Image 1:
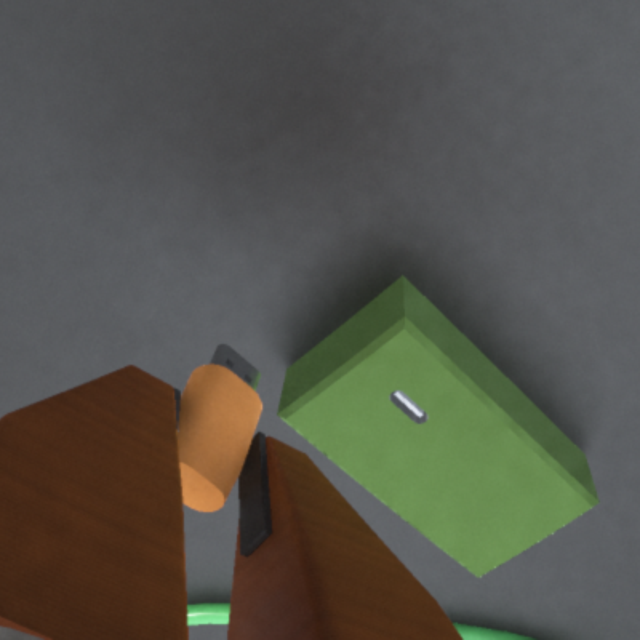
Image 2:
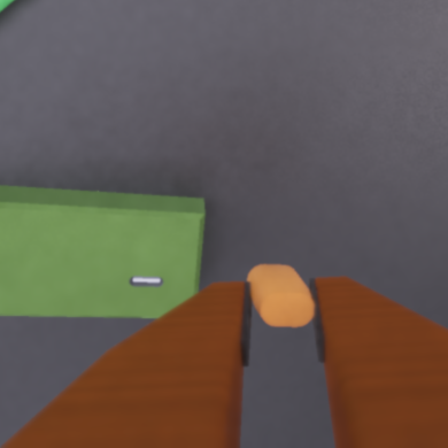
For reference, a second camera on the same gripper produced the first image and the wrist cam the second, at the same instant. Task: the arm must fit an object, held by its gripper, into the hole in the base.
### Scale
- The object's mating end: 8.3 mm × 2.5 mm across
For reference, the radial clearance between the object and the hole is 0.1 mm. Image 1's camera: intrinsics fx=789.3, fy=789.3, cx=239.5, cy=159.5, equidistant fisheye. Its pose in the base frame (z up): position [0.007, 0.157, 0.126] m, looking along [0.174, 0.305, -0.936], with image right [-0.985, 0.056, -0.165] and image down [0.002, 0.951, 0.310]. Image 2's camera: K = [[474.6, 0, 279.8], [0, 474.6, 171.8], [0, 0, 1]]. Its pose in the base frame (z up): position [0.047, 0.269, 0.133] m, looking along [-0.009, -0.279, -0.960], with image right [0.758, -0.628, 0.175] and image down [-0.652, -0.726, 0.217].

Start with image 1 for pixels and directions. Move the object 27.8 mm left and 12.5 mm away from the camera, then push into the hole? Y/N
No. That move goes the wrong way. Tilt the object's rear end 4° right and 7° toward the camera, pivoting on its tip. Move the object 27.8 mm right and 12.5 mm away from the camera. Then guide it straight in.

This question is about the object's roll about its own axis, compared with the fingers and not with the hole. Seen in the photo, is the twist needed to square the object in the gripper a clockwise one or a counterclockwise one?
It's a counterclockwise twist.
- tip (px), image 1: (239, 361)
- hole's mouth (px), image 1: (408, 407)
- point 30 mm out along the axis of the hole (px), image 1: (411, 531)
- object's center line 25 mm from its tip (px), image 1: (190, 480)
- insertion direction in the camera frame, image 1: [0.17, -0.31, 0.94]
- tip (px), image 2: (268, 271)
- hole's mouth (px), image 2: (146, 281)
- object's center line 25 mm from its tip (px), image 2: (286, 307)
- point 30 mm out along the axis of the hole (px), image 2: (131, 348)
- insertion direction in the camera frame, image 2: [-0.18, -0.22, 0.96]
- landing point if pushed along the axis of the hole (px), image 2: (262, 255)
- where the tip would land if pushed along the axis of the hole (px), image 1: (249, 327)

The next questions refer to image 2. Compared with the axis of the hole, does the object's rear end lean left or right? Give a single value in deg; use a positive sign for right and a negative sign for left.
0

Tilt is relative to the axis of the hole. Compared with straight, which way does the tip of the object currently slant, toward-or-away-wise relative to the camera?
Away from the camera

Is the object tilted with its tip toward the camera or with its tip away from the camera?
It's tilted 8° with its tip away from the camera.
